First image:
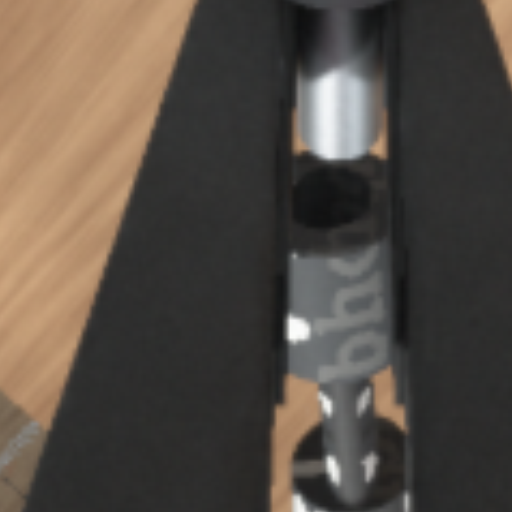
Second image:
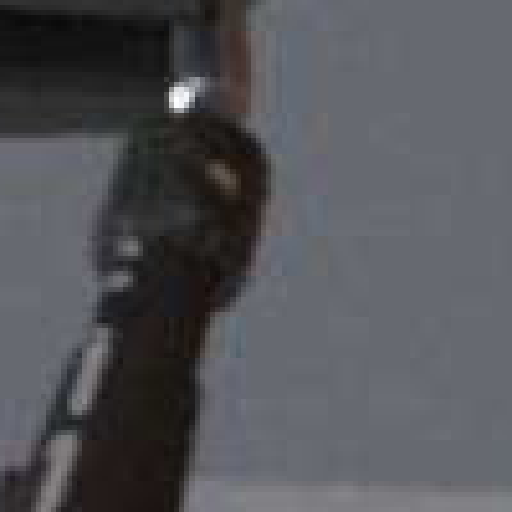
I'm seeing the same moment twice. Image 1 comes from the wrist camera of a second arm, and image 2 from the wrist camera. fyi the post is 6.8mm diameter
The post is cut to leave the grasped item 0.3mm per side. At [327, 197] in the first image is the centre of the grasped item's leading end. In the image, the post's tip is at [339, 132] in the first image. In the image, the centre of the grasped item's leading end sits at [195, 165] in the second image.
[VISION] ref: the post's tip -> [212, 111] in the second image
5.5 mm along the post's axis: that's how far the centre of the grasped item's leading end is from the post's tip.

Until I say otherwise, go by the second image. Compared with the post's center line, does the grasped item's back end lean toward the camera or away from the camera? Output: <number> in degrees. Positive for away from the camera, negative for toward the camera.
-5
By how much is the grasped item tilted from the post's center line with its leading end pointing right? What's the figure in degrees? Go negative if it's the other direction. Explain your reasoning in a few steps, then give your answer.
Leading end at [195, 165]
30 mm back along its center line: [121, 430]
If it were straight, that would be at [197, 461]
The difference has a component of 75.6 px left
At about 13.64 px/mm, that's 75.6 / 13.64 = 5.5 mm
Its back end leans asin(5.5 / 30) = 11° that way, so its leading end points right
=> 11
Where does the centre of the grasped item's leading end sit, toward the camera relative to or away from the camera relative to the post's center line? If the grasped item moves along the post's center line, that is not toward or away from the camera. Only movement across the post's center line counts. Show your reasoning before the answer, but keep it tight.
The second image: leading end at [195, 165], post at [212, 111]
The first image: leading end at [327, 197], post at [339, 132]
Let g be the gap along the axis, d the offset away from the second image's camera, and s the offset to the right in the second image
s ≈ -1.5 mm
In the second image it looks 4.5 mm out along the axis: 0.7 g + 0.71 d = 4.5
In the first image it looks -1.0 mm across the axis (right is positive): -1.0 d + 0.04 s = -1.0
Solving: g = 5.5 mm, d = 0.9 mm
=> Away
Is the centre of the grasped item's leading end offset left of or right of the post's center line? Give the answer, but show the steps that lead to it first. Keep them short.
Leading end at [195, 165], post at [212, 111]
Gap along the axis ≈ 5.5 mm
Pushed straight on, it lands at [195, 118]
Its miss has a component of 17.1 px left
Scale that way ≈ 11.63 px/mm
Offset = 17.1 / 11.63 = 1.5 mm
=> Left
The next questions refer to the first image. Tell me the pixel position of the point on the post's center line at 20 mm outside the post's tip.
[339, 307]
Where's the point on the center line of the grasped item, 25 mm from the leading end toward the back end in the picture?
[352, 456]
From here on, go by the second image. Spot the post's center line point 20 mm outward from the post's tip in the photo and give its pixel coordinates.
[215, 290]
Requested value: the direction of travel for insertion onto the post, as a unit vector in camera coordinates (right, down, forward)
[0.07, -0.61, 0.79]
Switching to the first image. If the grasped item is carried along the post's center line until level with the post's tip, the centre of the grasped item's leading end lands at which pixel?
[327, 147]
